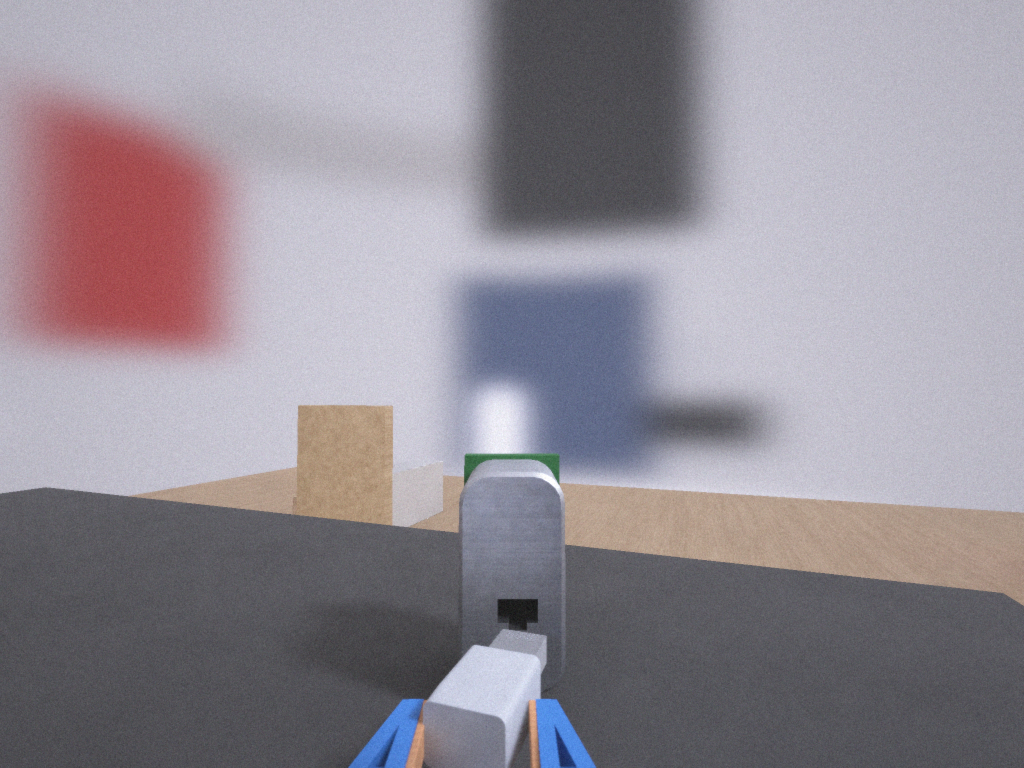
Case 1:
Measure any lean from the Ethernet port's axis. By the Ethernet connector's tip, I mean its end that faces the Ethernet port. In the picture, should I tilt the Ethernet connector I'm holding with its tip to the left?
Yes
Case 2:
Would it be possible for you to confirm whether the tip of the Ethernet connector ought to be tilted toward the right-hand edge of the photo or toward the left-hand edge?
It ought to be tilted toward the left-hand edge.
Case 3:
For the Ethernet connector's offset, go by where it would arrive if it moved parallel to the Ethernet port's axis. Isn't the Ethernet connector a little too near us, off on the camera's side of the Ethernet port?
No
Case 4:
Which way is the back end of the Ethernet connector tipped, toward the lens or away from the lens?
Toward the lens
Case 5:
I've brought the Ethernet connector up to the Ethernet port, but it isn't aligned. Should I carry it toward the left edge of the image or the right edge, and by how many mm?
The left edge, 1.5 mm
